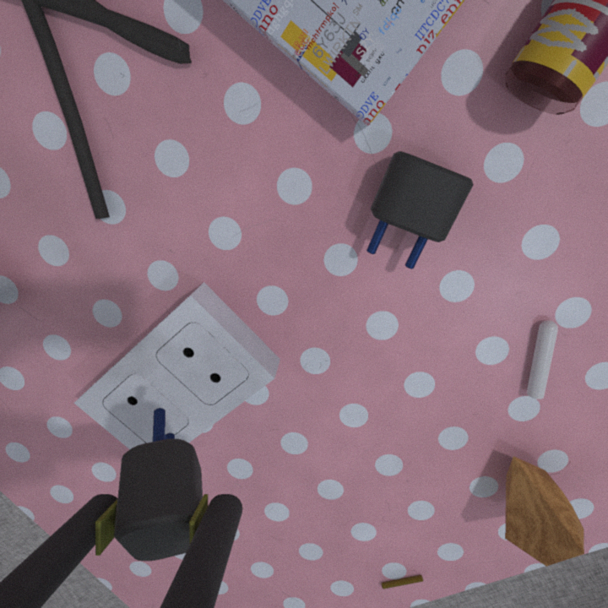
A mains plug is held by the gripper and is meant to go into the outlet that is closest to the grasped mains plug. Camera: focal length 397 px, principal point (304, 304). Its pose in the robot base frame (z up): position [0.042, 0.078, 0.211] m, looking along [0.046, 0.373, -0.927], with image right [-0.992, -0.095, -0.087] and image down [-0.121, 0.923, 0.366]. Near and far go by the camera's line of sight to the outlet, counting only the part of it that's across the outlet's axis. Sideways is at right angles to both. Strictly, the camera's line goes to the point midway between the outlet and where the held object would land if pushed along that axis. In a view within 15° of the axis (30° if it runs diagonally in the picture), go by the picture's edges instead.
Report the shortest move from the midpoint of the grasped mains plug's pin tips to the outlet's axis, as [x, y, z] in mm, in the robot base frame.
[-0.1, 0.1, 0.0]
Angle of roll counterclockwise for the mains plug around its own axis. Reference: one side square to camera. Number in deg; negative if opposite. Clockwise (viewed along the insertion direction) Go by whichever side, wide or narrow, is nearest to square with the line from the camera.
+12
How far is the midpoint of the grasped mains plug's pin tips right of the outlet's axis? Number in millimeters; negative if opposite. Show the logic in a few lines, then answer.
Leading end at (164, 423), outlet at (202, 365)
Gap along the axis ≈ 45.9 mm
Pushed straight in, it lands at (201, 365)
Its miss has a component of 0.3 px left
Scale that way ≈ 1.98 px/mm
Offset = 0.3 / 1.98 = 0.2 mm
Answer: -0.2
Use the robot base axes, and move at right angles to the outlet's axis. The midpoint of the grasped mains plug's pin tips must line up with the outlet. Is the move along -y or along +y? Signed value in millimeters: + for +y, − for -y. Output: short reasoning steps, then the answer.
Move right ≈ 0.2 mm, along [-0.89, 0.46, 0.00]
Move farther from the camera ≈ 0.0 mm, along [0.46, 0.89, 0.00]
y: 0.2 × 0.46 + 0.0 × 0.89 = 0.1 mm
Answer: +0.1
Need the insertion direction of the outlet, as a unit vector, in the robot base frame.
[0.00, 0.00, -1.00]
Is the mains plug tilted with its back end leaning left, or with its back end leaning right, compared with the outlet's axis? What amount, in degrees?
27° right
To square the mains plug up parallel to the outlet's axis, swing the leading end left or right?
right
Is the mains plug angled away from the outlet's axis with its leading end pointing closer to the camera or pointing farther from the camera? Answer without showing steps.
closer
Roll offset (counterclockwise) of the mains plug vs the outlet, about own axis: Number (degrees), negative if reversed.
-42
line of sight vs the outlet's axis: 36°
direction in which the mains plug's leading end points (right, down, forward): [-0.23, -0.67, 0.70]
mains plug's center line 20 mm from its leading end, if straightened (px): (141, 459)
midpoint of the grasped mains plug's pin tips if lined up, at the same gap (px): (165, 423)
